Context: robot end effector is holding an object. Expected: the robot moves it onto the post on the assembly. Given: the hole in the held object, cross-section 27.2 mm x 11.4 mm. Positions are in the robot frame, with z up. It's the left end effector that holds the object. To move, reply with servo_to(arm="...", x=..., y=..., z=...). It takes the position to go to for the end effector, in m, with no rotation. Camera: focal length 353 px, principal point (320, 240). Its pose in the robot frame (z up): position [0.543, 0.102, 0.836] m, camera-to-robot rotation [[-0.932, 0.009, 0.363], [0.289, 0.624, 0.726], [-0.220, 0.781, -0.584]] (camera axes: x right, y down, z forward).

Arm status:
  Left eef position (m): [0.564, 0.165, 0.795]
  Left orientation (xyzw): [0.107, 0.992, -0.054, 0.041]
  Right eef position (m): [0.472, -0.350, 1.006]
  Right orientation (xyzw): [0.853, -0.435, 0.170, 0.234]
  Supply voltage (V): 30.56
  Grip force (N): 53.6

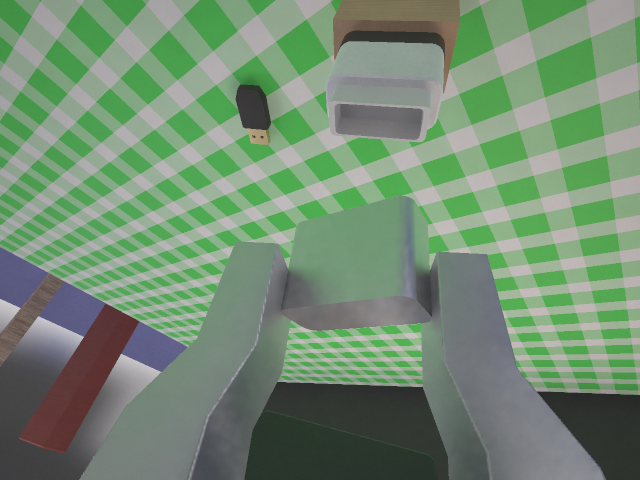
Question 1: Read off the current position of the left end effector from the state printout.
[0.564, 0.165, 0.795]
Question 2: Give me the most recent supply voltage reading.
30.56 V
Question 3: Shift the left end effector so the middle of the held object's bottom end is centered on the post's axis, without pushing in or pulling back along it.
servo_to(arm="left", x=0.562, y=0.158, z=0.795)
